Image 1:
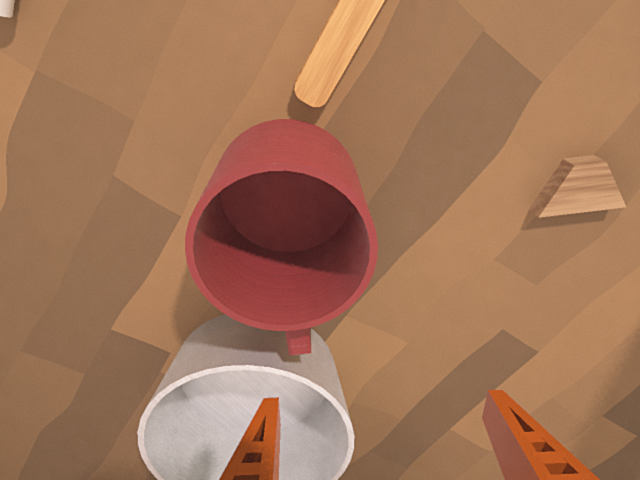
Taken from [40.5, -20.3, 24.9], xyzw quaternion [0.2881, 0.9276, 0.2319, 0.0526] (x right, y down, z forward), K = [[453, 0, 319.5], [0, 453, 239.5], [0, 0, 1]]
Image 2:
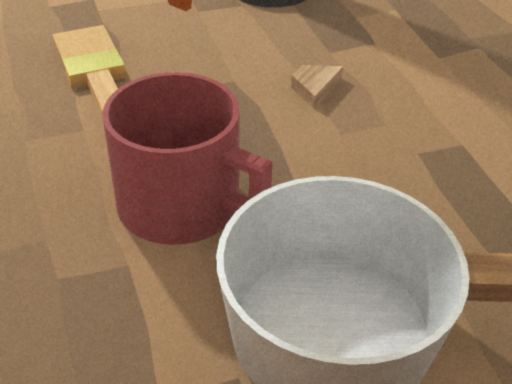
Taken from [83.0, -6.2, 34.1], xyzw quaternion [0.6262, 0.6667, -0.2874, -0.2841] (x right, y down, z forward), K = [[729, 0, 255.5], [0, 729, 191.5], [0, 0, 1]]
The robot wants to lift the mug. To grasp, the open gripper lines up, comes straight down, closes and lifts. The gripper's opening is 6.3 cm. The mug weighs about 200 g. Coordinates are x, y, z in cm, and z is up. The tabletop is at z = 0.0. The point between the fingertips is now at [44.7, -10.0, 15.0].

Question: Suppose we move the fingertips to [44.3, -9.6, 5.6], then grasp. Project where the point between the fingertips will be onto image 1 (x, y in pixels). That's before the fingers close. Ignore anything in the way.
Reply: [363, 256]

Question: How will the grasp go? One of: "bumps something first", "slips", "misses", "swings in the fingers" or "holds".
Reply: holds

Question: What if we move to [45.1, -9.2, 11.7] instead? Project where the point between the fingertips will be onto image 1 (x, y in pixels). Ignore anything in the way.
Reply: [370, 352]

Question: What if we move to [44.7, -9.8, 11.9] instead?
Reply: [371, 342]

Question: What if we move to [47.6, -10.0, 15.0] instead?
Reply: [305, 446]

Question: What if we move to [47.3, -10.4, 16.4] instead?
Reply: [305, 474]
